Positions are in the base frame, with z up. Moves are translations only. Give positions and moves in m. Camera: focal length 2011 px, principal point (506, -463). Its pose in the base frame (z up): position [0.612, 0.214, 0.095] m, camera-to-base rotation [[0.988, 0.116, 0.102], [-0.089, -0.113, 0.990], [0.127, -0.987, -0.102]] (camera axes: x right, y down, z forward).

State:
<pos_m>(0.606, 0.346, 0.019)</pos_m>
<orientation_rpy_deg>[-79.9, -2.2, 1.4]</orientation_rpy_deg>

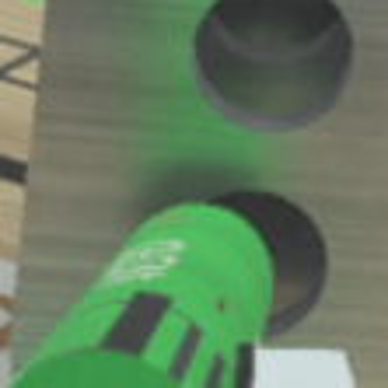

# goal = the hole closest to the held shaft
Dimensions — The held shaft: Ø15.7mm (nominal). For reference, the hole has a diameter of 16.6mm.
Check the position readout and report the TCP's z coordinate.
0.019

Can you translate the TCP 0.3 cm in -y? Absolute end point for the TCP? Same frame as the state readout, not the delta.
(0.606, 0.343, 0.019)

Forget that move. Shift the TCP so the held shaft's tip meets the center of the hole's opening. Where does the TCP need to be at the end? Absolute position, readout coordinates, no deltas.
(0.611, 0.354, 0.018)
